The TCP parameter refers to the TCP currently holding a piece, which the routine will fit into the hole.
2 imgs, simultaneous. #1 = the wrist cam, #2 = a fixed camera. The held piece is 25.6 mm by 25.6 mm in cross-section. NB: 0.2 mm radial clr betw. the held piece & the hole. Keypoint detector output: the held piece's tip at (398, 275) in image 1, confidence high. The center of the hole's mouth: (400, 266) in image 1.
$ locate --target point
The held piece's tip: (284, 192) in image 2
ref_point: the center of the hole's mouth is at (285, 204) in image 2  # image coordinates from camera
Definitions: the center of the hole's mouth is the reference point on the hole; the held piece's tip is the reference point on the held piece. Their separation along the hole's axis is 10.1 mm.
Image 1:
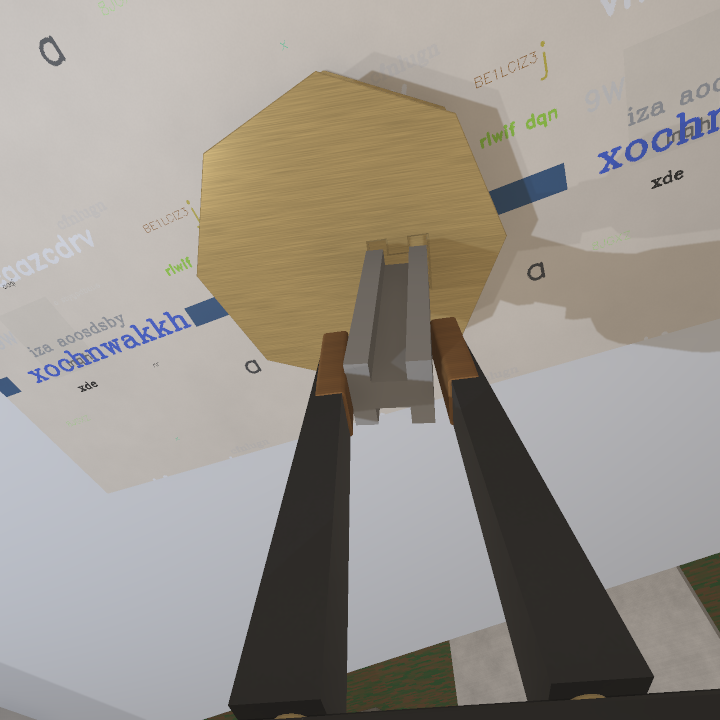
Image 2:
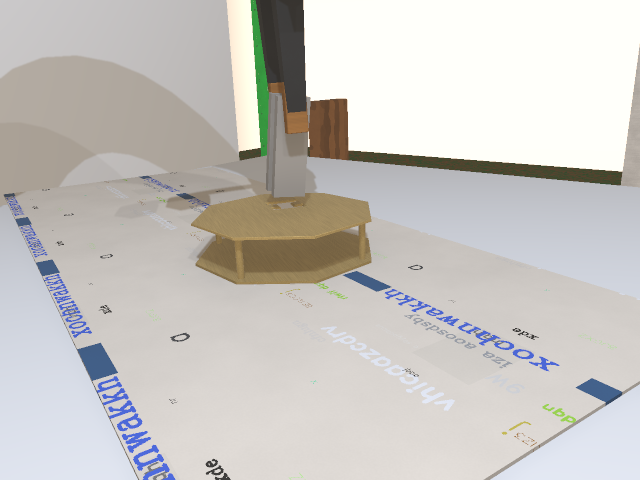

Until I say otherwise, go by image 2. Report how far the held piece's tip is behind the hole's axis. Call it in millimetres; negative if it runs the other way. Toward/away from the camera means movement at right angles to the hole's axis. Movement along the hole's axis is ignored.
-1.1
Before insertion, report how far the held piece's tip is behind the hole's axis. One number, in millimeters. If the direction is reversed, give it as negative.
-1.1
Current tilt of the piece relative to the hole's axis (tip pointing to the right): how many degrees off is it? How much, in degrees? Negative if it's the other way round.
-6
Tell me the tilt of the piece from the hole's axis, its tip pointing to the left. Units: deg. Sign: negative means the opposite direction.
+6
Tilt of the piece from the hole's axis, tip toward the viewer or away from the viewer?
Away
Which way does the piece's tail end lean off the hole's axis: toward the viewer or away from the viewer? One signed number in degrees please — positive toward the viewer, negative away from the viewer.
+4
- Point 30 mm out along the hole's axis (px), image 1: (403, 294)
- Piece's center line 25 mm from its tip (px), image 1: (396, 305)
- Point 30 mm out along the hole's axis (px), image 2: (283, 168)
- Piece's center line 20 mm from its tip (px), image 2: (286, 168)
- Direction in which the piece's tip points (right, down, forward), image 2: [-0.07, 0.93, 0.35]
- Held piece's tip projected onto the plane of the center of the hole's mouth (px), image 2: (285, 204)
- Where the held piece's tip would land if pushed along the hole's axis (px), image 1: (397, 266)
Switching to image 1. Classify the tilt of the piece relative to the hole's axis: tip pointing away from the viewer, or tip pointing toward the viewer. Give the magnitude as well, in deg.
4 deg toward
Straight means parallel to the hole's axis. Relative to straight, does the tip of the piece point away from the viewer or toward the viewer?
toward
